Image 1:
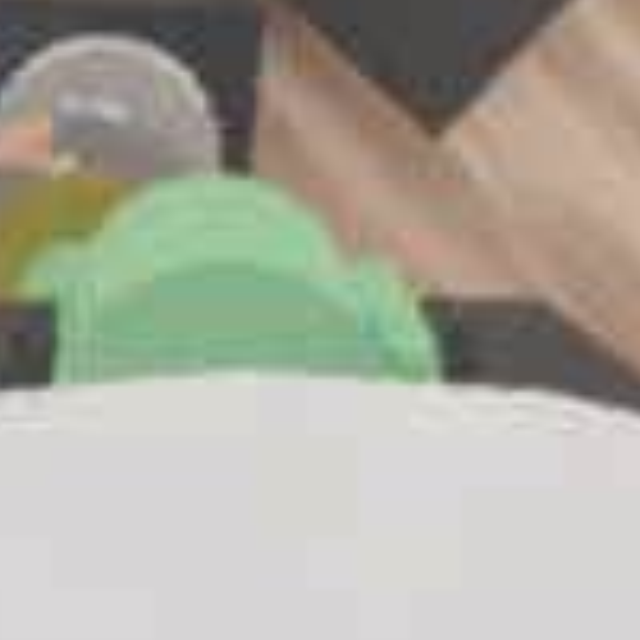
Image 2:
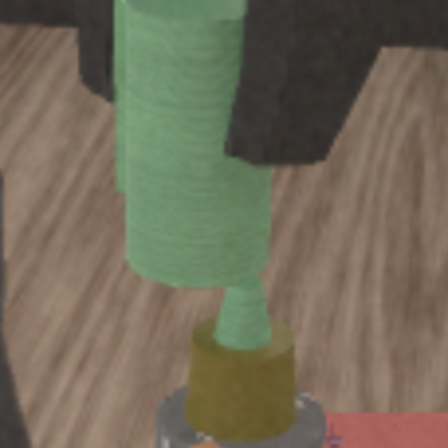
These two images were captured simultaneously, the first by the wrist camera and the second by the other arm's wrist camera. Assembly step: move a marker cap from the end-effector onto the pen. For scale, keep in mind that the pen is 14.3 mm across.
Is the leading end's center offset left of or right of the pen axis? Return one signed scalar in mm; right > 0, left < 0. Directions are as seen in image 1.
8.7
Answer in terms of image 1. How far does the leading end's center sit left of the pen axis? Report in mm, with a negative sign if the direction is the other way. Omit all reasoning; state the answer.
-8.7
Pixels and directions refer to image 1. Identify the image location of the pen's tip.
(72, 316)
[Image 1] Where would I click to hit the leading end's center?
(210, 315)
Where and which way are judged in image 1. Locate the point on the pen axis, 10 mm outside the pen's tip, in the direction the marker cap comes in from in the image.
(67, 347)
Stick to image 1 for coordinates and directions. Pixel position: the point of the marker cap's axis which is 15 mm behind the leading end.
(216, 362)
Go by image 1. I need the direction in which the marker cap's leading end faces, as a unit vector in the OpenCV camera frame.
[-0.05, -0.11, 0.99]
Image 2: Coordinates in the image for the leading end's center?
(197, 258)
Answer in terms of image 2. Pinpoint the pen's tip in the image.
(245, 282)
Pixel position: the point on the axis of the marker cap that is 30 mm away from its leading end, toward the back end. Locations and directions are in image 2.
(200, 29)
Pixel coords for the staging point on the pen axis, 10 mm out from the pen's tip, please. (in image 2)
(247, 207)
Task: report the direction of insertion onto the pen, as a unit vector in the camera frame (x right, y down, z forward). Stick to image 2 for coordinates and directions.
[0.01, 0.92, 0.40]
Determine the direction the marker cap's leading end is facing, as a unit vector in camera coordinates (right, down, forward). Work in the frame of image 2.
[0.01, 0.92, 0.40]
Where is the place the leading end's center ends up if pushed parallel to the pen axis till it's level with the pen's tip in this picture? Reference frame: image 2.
(197, 259)
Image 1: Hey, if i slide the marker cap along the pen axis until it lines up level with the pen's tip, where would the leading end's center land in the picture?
(210, 314)
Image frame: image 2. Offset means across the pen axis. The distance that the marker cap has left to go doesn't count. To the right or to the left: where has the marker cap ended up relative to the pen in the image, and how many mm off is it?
To the left, 5.9 mm
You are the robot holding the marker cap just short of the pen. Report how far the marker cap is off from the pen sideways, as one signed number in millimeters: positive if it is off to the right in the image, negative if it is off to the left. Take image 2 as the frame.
-5.9 mm
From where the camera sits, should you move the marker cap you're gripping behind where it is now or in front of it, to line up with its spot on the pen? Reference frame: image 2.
In front
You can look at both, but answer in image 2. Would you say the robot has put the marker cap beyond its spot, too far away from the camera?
Yes
